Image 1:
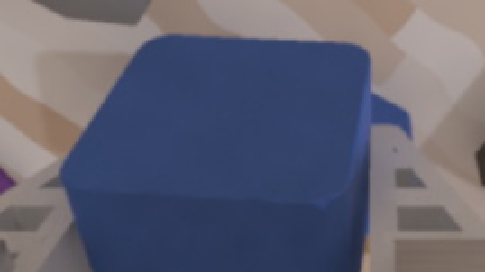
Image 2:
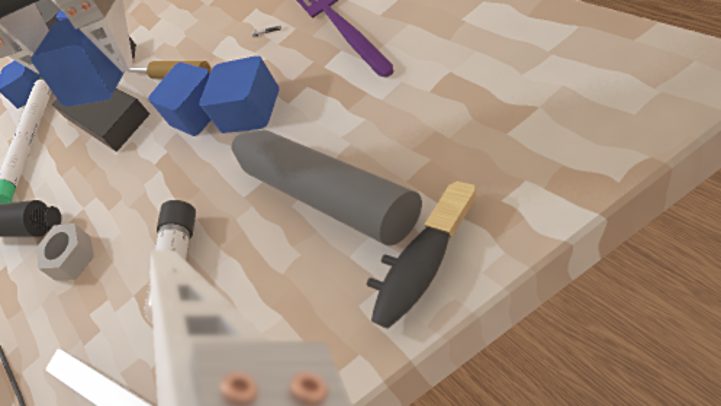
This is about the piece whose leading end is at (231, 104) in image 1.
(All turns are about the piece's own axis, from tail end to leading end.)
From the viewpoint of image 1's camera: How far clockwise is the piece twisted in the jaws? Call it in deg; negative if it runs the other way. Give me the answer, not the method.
5
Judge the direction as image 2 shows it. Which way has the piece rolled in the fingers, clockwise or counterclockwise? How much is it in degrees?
clockwise, 5 degrees
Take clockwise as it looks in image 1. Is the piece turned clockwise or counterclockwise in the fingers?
clockwise
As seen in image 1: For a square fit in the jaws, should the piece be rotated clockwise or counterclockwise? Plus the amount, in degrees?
counterclockwise, 5 degrees
